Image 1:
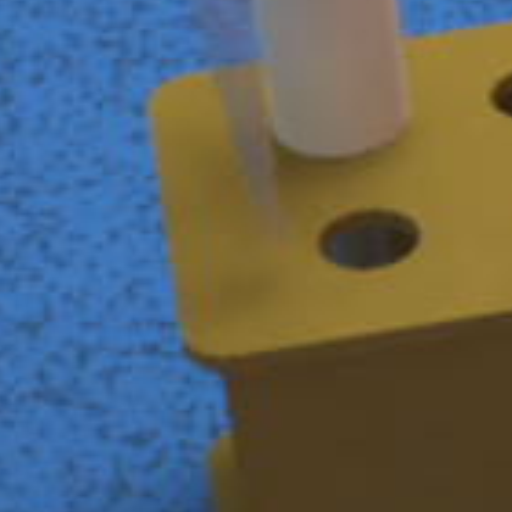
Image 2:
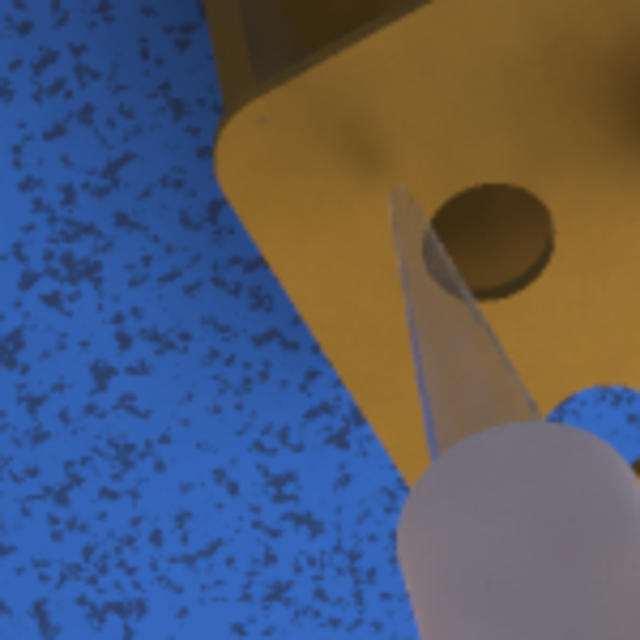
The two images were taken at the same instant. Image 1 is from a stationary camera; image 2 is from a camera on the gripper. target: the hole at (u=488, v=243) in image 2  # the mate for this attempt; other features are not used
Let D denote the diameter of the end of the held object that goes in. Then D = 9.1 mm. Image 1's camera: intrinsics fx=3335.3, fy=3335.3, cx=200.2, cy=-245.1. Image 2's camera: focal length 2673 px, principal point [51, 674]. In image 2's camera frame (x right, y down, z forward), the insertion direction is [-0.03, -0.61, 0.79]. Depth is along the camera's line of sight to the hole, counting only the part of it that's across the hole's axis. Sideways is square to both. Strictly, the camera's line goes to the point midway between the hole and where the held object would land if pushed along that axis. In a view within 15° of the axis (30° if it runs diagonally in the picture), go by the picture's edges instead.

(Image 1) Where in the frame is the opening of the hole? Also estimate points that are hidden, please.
[368, 239]

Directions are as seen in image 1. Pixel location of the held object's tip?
[274, 241]

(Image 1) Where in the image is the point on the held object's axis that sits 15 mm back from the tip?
[245, 115]

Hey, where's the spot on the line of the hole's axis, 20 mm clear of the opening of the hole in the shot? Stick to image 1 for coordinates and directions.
[347, 74]

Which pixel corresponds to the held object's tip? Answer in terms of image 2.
[399, 197]

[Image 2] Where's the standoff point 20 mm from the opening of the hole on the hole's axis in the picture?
[533, 376]

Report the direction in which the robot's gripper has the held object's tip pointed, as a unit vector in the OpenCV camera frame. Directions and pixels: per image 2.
[-0.03, -0.55, 0.84]

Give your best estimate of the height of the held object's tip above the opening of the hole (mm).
4

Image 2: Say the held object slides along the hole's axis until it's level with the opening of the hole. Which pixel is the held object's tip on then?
[391, 171]

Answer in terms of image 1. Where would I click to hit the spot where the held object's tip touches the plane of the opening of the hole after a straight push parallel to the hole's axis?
[279, 275]

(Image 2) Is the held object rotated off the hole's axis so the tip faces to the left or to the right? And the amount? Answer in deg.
2° left

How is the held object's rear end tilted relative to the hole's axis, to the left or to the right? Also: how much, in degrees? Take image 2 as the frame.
2° right

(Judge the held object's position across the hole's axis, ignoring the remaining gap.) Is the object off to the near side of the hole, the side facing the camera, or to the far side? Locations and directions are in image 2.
near

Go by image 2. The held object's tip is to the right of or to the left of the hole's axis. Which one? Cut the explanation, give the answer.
left

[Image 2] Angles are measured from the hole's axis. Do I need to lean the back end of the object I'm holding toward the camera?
No.

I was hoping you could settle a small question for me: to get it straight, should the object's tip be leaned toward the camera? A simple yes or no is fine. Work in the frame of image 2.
Yes

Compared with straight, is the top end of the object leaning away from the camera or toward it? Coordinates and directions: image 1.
Away

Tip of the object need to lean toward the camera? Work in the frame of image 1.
No
